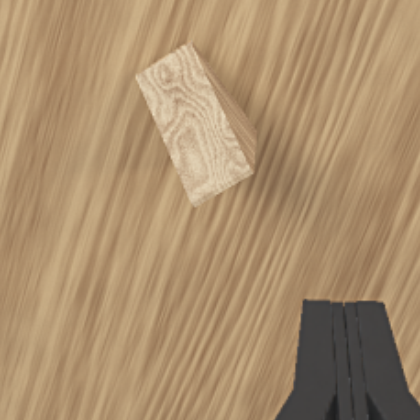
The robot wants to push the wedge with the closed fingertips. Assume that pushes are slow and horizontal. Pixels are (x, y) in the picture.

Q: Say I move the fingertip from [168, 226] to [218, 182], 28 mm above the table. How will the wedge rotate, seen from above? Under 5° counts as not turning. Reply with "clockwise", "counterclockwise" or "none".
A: counterclockwise
